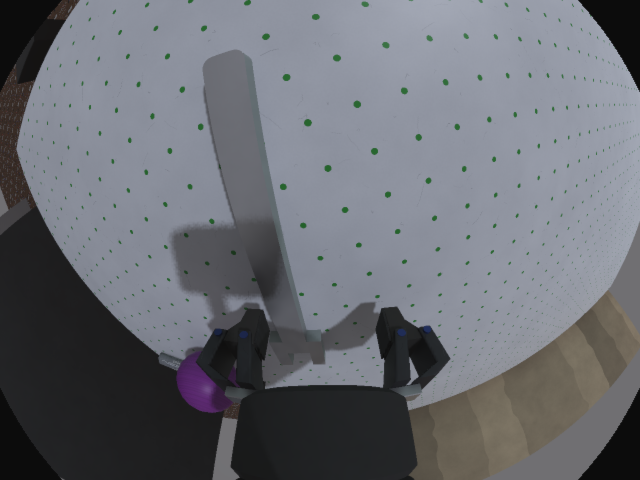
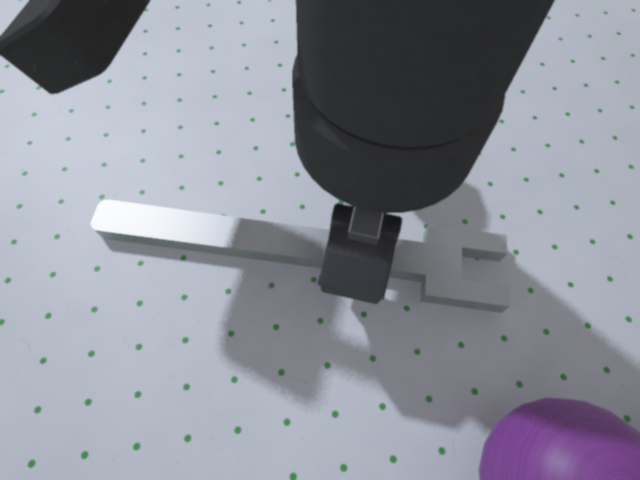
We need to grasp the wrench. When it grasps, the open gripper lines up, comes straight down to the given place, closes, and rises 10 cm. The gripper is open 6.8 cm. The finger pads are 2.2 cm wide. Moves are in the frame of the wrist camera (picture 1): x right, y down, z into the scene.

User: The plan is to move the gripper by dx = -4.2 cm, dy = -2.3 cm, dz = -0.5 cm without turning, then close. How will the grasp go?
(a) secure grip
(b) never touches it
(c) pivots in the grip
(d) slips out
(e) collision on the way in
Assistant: a

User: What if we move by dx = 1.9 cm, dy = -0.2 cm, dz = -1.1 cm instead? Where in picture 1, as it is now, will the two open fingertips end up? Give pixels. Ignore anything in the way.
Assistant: (294, 325) and (413, 319)
